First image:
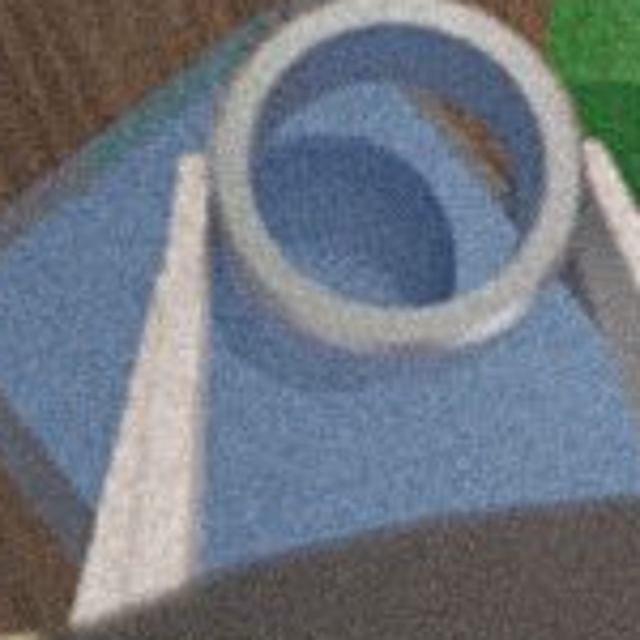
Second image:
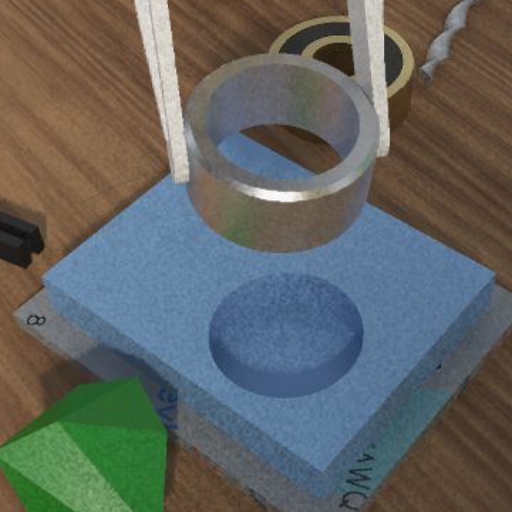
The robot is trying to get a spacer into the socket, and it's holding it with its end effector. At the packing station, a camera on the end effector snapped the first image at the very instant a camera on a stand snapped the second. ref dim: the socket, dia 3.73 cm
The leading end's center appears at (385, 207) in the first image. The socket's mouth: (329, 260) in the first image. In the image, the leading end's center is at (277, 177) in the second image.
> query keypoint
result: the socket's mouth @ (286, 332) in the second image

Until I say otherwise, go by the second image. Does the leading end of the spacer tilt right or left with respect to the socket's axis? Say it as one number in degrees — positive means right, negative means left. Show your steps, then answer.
Leading end at (277, 177)
10 mm back along its center line: (280, 144)
If it were straight, that would be at (275, 140)
The difference has a component of 5.1 px right
At about 5.25 px/mm, that's 5.1 / 5.25 = 1.0 mm
Its back end leans asin(1.0 / 10) = 6° that way, so its leading end points left
Final answer: -6

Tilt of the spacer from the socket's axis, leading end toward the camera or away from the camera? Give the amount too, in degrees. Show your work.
If it were straight, the spacer would be seen about 46° from end-on
It's seen about 39° from end-on
Its back end leans 46 - 39 = 7° toward the camera, so its leading end points away from the camera
Final answer: away, 7 degrees

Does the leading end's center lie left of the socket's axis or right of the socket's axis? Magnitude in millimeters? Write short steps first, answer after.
Leading end at (277, 177), socket at (286, 332)
Gap along the axis ≈ 51.9 mm
Pushed straight in, it lands at (286, 333)
Its miss has a component of 0.1 px right
Scale that way ≈ 4.19 px/mm
Offset = 0.1 / 4.19 = 0.0 mm
Final answer: 0.0 mm
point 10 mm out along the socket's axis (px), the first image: (338, 253)
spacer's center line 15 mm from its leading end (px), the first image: (396, 166)
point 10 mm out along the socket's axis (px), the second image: (284, 306)
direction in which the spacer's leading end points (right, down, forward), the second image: [-0.09, 0.55, 0.83]
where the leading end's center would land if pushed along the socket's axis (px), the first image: (329, 258)
